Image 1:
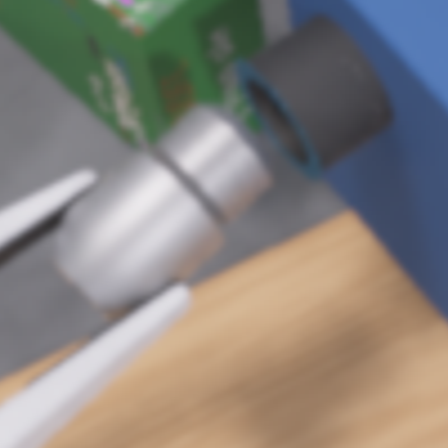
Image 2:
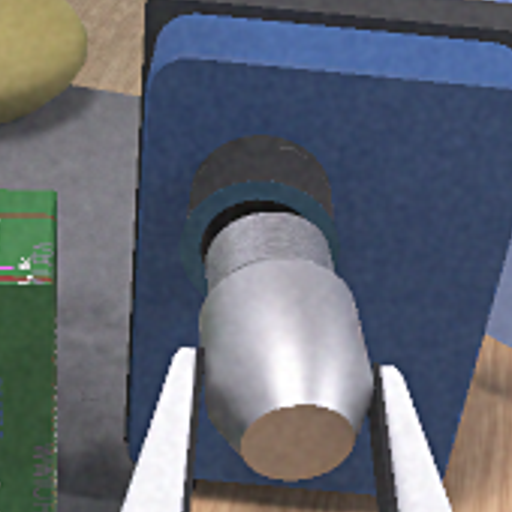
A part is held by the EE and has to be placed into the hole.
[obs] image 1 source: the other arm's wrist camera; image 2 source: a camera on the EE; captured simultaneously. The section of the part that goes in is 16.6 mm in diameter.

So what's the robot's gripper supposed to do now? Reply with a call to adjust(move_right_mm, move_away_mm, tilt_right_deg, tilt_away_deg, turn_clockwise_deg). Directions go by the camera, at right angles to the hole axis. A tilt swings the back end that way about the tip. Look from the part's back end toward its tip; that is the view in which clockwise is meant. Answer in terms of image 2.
adjust(-0.9, 4.2, -6, -6, 0)
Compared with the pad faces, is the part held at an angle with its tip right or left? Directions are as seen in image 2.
left
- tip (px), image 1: x=245, y=134
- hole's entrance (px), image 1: x=277, y=121
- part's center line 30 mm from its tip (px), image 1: x=102, y=268
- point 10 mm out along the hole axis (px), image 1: x=226, y=157
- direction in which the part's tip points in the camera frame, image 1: [0.69, -0.69, 0.22]
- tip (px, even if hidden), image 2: x=265, y=249
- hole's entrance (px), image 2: x=259, y=250
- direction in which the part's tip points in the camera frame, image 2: [-0.07, -0.65, 0.76]
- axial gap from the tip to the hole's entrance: 6.3 mm
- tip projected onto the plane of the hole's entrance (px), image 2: x=266, y=225
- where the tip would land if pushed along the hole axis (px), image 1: x=278, y=111
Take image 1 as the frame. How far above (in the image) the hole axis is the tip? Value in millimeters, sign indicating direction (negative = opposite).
1.3
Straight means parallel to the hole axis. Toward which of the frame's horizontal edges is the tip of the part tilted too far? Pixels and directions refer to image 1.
Toward the top edge
